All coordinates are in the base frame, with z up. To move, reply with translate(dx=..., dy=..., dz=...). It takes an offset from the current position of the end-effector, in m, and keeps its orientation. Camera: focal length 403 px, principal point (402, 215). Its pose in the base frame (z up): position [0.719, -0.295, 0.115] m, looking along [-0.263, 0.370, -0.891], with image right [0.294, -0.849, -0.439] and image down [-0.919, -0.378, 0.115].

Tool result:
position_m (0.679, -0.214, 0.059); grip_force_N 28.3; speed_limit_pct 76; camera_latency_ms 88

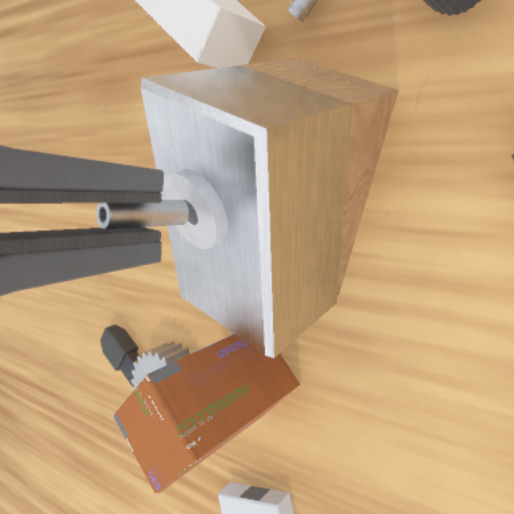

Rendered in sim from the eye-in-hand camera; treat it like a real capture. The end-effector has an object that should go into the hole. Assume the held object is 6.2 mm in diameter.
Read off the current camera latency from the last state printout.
88 ms
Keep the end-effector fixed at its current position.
translate(dx=0.000, dy=0.000, dz=0.000)
